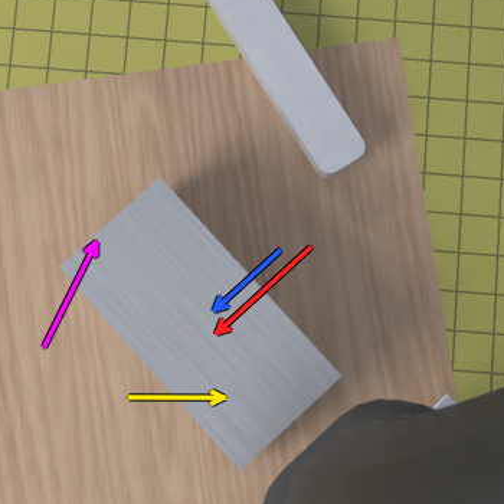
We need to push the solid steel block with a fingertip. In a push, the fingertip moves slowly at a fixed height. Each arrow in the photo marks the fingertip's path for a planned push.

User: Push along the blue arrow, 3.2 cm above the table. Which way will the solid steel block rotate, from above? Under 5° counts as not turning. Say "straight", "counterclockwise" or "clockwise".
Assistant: straight
